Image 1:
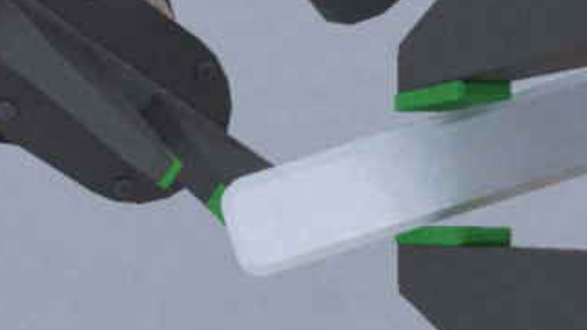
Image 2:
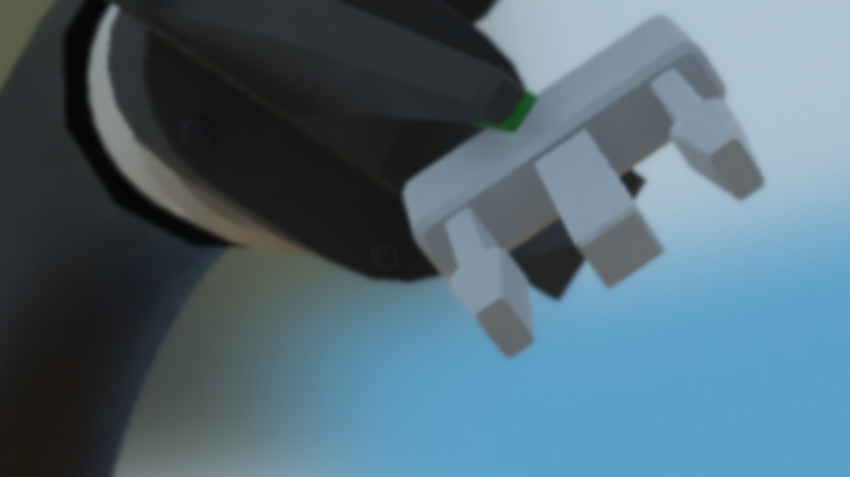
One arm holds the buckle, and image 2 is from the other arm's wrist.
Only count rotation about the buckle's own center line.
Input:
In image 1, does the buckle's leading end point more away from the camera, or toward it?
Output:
Away

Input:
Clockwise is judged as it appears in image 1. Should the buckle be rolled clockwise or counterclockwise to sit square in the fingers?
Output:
Clockwise
